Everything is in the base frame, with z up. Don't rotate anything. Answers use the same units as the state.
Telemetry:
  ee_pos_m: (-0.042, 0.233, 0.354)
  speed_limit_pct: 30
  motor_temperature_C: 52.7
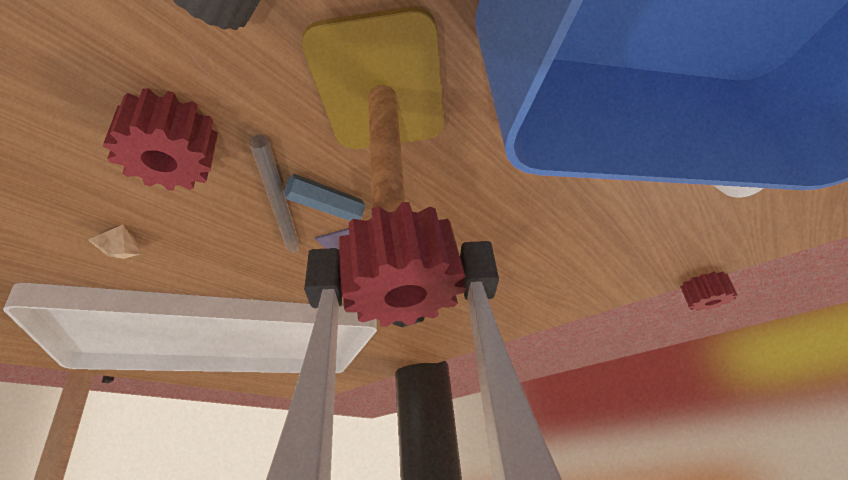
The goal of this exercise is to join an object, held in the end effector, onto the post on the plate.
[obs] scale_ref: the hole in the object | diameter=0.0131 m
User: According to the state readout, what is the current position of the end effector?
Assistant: (-0.042, 0.233, 0.354)
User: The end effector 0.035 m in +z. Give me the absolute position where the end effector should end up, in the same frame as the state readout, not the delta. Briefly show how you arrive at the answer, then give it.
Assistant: Now at (-0.042, 0.233, 0.354)
Move by (0.000, 0.000, 0.035)
x: -0.042 + 0.000 = -0.042
y: 0.233 + 0.000 = 0.233
z: 0.354 + 0.035 = 0.389
Answer: (-0.042, 0.233, 0.389)
